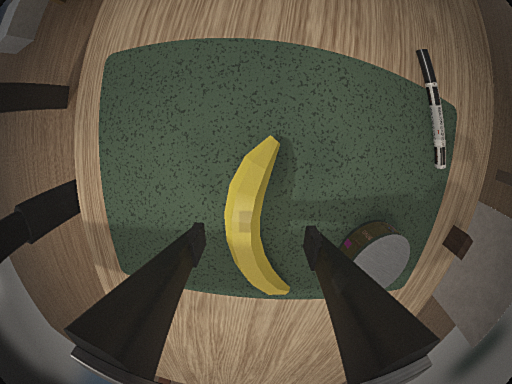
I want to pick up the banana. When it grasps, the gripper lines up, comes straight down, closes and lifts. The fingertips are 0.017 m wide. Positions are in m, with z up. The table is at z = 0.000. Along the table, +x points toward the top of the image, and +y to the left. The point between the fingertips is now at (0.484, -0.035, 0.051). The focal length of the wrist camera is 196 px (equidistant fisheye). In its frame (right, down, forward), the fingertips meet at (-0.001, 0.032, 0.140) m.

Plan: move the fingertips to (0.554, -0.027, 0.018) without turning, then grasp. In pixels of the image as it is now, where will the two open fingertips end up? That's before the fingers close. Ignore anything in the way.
(200, 135) and (291, 137)

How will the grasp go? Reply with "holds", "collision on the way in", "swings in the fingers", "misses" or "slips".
misses
